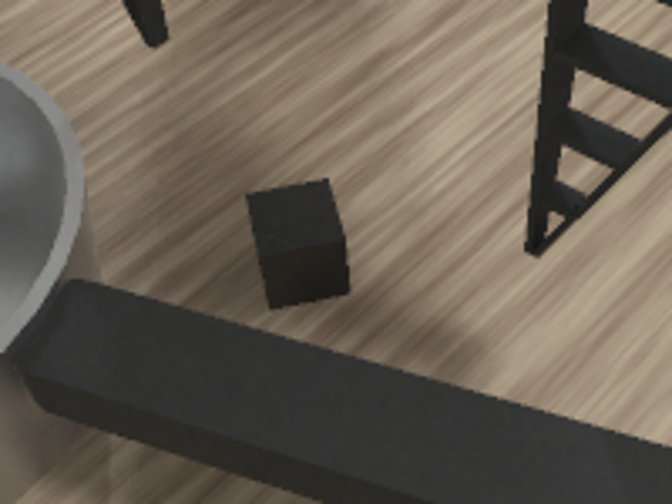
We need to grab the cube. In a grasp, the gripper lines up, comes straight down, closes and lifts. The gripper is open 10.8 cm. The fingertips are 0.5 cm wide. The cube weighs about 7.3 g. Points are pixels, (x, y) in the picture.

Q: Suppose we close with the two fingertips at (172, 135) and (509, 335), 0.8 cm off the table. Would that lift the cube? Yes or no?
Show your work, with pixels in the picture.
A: Way in: clear.
The fingers overlap it by 1.2 cm from their tips.
They meet a corner or a slope.
That's too steep for friction to hold.
Answer: No
